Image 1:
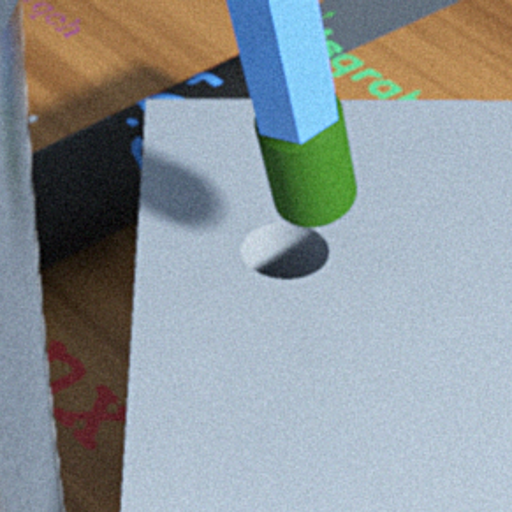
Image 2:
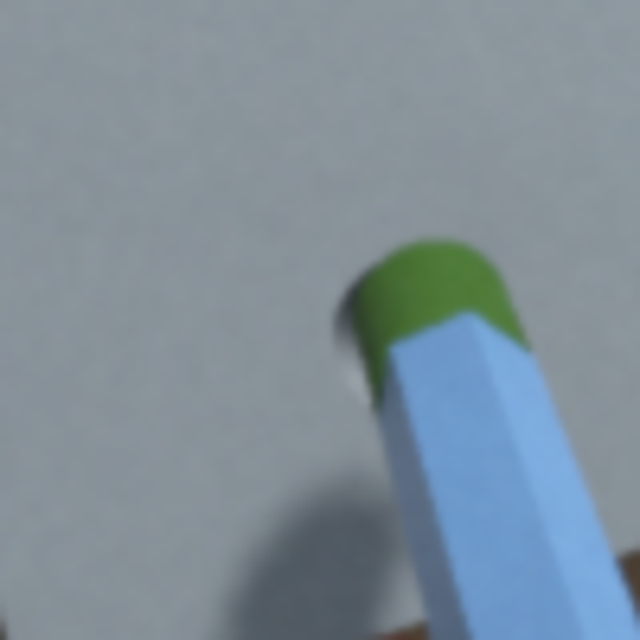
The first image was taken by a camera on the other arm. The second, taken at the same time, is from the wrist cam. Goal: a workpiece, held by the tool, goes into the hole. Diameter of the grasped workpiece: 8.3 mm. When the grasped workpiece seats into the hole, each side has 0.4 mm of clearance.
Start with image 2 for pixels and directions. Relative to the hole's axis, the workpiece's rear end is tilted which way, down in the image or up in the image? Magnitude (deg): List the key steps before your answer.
Leading end at (429, 307)
30 mm back along its center line: (497, 521)
If it were straight, that would be at (320, 453)
The difference has a component of 77.1 px down in the image
At about 21.97 px/mm, that's 77.1 / 21.97 = 3.5 mm
Its rear end leans asin(3.5 / 30) = 7° that way, so its leading end points up in the image
=> 7° down

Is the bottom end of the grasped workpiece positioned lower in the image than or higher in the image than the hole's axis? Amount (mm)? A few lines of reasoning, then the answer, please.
Leading end at (429, 307), hole at (413, 335)
Gap along the axis ≈ 9.2 mm
Pushed straight in, it lands at (455, 272)
Its miss has a component of 63.2 px up in the image
Scale that way ≈ 17.6 px/mm
Offset = 63.2 / 17.6 = 3.6 mm
=> 3.6 mm higher

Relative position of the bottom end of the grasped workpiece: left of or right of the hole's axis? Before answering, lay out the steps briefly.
Leading end at (429, 307), hole at (413, 335)
Gap along the axis ≈ 9.2 mm
Pushed straight in, it lands at (455, 272)
Its miss has a component of 42.4 px right
Scale that way ≈ 17.68 px/mm
Offset = 42.4 / 17.68 = 2.4 mm
=> right
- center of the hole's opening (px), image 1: (285, 250)
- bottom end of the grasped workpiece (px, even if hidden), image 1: (316, 200)
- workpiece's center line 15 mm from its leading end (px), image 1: (293, 95)
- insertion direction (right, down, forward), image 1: [0.00, 0.66, 0.75]
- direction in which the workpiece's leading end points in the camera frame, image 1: [0.20, 0.48, 0.86]
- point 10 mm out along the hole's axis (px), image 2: (382, 377)
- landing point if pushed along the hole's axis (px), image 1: (312, 272)

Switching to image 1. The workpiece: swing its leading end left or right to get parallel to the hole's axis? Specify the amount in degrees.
10° left

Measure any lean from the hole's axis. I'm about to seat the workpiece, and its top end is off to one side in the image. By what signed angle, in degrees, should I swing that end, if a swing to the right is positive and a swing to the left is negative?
10°
